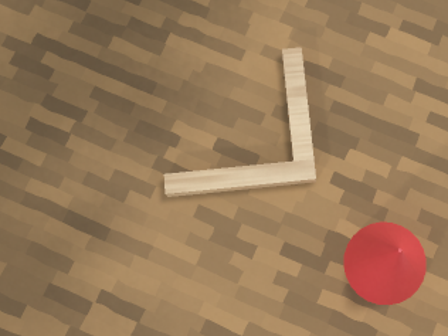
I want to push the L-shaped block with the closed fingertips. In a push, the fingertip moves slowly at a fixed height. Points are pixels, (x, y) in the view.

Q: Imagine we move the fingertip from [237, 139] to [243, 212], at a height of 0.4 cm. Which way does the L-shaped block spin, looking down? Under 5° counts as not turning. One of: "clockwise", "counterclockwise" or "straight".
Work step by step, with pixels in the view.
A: In the view, it goes mostly down.
The center of mass is at [266, 145].
The push's line passes left of the center of mass.
Pushing down, left of the center of mass, turns it counterclockwise.
Answer: counterclockwise
